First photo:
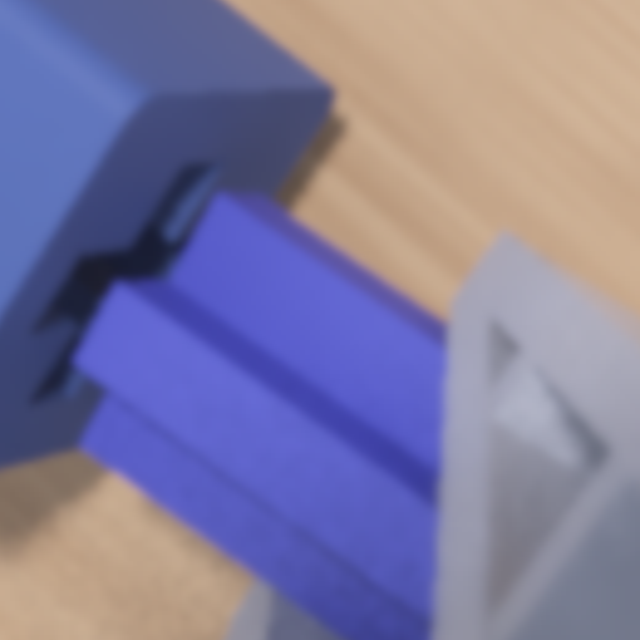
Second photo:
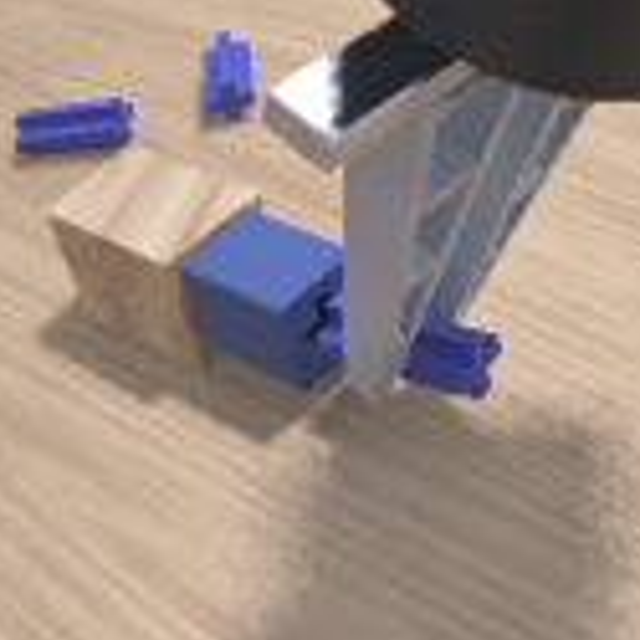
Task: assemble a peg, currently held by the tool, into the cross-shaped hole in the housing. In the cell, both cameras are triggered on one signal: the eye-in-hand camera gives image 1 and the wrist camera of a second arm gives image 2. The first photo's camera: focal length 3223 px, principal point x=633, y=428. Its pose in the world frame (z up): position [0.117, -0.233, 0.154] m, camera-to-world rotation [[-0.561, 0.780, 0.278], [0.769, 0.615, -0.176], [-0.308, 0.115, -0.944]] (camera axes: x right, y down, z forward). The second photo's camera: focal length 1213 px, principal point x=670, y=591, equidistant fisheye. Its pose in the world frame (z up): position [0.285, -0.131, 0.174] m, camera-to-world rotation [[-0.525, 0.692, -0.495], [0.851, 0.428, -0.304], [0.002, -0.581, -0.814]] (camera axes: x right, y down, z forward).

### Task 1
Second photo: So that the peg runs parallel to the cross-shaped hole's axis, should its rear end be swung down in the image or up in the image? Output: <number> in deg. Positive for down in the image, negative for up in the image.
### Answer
7
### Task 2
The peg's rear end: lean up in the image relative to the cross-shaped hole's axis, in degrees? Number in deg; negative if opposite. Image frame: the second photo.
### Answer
7
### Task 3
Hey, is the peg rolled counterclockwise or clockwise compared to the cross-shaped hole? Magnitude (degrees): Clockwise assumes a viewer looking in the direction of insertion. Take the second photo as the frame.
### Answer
2 deg clockwise
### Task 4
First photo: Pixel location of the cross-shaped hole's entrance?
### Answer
x=125, y=283
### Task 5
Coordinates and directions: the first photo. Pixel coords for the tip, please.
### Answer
x=170, y=319
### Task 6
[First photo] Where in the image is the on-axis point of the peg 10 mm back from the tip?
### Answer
x=332, y=435
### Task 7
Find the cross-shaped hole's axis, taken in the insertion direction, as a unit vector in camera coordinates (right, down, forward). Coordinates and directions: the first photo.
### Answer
[-0.77, -0.62, 0.18]
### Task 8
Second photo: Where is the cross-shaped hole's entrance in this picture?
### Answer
x=329, y=321
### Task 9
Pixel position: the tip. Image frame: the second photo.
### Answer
x=339, y=326
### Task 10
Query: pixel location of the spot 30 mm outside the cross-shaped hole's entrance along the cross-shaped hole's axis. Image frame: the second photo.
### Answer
x=443, y=372
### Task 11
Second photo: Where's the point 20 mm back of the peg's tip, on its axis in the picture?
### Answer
x=419, y=348
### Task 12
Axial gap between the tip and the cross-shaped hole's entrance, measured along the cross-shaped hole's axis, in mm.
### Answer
2.8 mm
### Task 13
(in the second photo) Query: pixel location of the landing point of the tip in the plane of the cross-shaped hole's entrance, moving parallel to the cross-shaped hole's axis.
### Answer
x=329, y=321
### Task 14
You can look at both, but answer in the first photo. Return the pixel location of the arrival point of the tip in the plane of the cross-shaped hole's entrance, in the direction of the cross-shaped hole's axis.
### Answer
x=125, y=283
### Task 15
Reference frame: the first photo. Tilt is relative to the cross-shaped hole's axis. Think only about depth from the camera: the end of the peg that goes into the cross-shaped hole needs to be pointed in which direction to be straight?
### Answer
Toward the camera
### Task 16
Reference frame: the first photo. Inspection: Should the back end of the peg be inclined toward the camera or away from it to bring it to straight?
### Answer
The back end should be inclined 6° away from the camera.
